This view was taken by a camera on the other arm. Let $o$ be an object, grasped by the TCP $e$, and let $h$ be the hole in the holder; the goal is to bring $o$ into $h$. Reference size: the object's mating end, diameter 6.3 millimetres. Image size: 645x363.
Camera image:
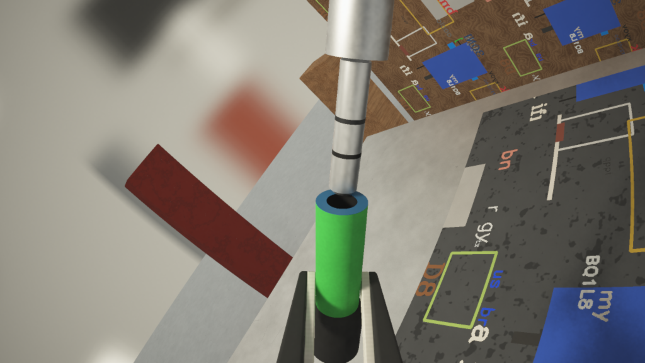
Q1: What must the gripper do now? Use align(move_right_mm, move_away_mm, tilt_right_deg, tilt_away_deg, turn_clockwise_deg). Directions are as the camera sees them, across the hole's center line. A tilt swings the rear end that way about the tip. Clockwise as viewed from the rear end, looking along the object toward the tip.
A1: align(0.0, -4.0, -4, -2, 0)

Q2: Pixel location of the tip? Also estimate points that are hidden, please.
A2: (342, 191)

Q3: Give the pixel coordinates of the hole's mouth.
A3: (341, 201)

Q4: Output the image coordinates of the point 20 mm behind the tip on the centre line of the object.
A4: (351, 104)

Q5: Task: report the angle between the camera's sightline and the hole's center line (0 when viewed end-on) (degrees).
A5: 59.8

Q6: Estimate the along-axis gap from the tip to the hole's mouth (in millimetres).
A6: 0.3

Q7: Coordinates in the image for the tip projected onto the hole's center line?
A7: (342, 199)

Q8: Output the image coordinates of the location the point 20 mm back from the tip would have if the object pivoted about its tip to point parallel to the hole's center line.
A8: (345, 104)

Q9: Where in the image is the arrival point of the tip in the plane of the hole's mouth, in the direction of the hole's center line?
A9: (342, 192)
